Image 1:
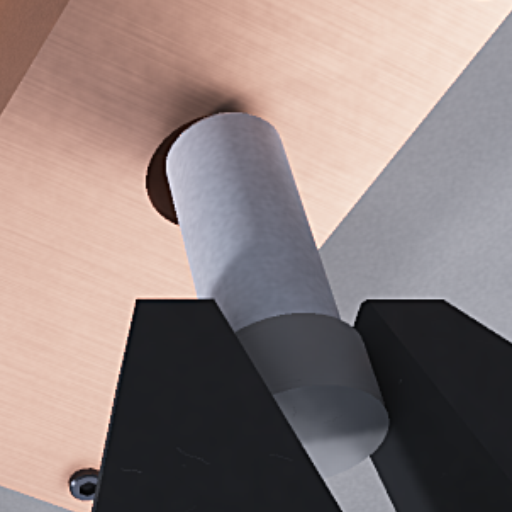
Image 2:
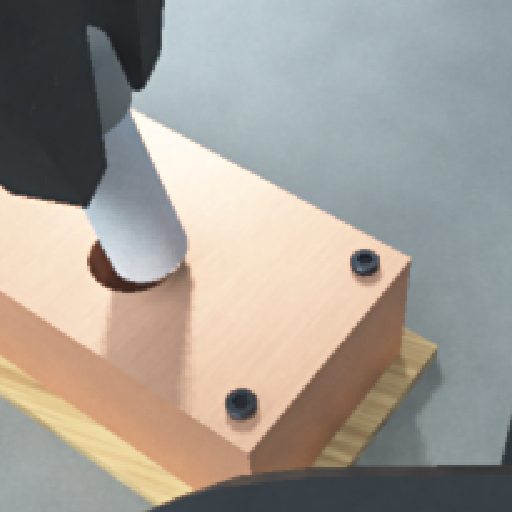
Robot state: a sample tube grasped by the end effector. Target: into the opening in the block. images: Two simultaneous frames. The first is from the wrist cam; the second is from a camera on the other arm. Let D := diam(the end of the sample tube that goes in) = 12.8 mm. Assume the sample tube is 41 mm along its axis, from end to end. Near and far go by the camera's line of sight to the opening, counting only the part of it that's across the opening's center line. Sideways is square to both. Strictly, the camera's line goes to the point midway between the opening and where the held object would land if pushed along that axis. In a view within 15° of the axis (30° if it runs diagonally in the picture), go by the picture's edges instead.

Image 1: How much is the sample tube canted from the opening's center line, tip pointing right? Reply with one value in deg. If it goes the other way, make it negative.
6.1

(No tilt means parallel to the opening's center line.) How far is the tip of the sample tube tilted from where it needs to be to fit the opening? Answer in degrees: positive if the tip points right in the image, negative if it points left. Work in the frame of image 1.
+6.1°

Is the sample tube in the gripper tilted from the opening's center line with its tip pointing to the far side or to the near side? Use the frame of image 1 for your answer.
near side

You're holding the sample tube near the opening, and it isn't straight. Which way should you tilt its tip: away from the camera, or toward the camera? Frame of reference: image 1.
away

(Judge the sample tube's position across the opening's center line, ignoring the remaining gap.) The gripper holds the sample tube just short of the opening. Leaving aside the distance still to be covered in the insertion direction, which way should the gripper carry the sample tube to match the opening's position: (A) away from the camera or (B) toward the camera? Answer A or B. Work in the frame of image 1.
A

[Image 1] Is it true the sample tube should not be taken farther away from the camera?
No

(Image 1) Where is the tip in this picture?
(221, 152)

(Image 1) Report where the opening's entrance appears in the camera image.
(212, 173)

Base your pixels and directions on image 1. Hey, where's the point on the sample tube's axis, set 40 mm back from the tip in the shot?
(302, 432)

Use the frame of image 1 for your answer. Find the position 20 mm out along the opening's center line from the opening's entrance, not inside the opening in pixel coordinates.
(256, 269)

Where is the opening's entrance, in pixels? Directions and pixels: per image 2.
(134, 256)

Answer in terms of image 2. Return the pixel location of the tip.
(153, 255)

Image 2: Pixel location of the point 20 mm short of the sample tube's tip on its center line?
(109, 168)

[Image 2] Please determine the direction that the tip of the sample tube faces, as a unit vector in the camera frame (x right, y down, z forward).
[0.20, 0.66, 0.73]

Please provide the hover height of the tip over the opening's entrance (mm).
1.3 mm

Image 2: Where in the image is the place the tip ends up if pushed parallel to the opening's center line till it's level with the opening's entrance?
(154, 260)

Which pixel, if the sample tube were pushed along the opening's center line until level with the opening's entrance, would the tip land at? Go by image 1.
(219, 146)
